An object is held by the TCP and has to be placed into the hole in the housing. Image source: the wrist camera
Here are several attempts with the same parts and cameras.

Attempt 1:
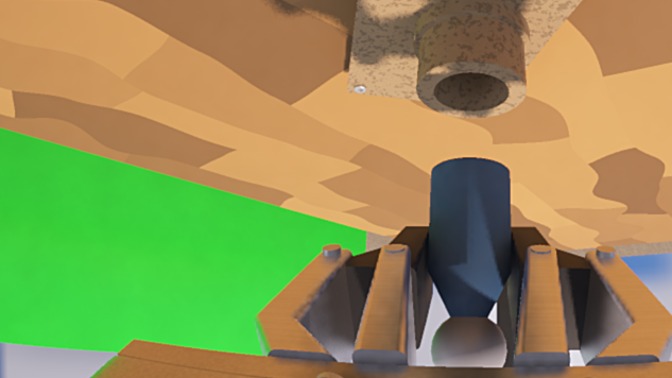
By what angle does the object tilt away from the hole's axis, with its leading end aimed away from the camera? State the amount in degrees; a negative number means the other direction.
0
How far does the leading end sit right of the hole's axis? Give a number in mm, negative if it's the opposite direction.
0.0
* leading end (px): (470, 171)
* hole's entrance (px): (471, 93)

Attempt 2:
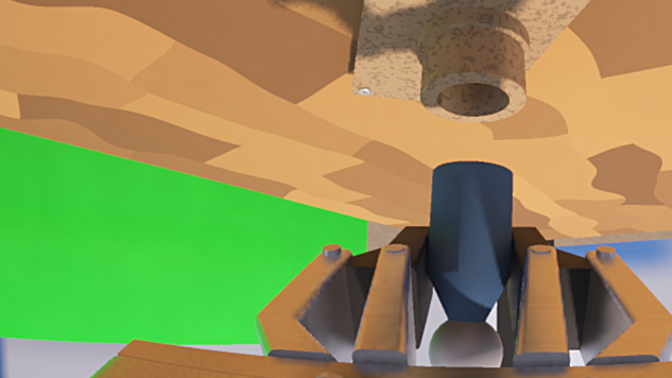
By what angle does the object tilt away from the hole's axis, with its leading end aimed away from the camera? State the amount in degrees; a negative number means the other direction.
-3
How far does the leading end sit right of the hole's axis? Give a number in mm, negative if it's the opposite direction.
0.1
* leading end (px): (473, 172)
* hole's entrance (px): (473, 100)

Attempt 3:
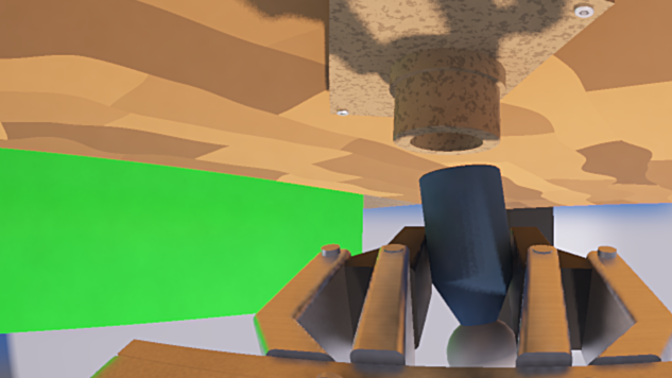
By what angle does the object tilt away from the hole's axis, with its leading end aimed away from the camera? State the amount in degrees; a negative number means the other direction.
0
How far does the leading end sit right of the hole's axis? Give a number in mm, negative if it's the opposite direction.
3.9
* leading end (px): (459, 173)
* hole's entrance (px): (446, 142)
